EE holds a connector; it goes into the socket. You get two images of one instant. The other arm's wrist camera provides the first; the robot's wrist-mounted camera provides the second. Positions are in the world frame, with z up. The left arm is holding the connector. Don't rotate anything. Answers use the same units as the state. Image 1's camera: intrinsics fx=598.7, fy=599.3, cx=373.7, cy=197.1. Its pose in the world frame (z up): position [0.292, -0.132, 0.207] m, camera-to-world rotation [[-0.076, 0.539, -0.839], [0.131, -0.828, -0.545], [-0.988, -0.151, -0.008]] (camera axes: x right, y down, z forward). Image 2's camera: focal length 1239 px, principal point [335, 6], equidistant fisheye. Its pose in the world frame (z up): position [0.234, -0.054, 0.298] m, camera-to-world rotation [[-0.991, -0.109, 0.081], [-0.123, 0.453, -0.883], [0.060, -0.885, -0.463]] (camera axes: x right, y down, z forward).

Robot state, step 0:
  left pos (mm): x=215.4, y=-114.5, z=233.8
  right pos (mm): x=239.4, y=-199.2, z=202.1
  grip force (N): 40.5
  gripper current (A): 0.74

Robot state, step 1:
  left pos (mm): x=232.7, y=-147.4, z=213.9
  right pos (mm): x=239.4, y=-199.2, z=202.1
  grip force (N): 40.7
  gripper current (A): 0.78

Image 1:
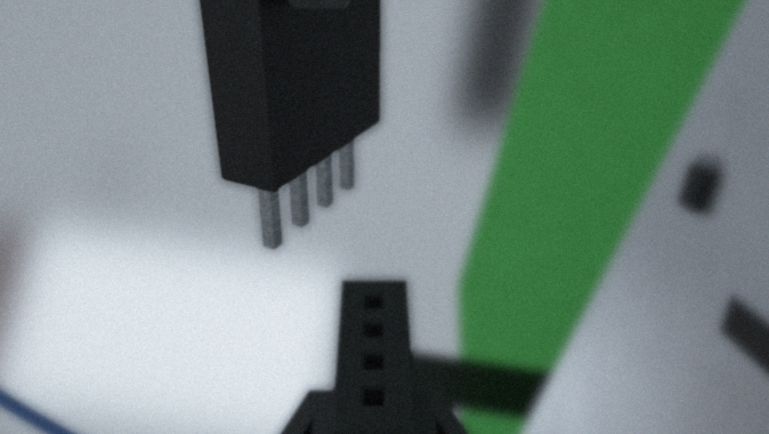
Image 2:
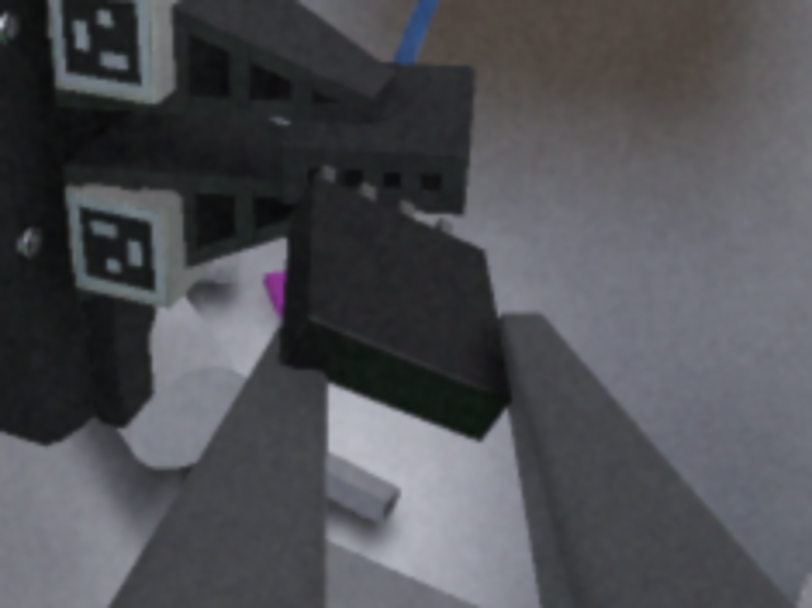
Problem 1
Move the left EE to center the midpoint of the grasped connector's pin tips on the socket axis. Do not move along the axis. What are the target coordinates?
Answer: x=235.5, y=-146.6, z=206.9
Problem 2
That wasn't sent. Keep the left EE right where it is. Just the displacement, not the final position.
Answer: x=0.0, y=0.0, z=0.0
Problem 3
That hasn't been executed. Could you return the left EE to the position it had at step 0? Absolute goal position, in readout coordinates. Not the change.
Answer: x=215.4, y=-114.5, z=233.8
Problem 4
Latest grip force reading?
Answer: 40.7 N
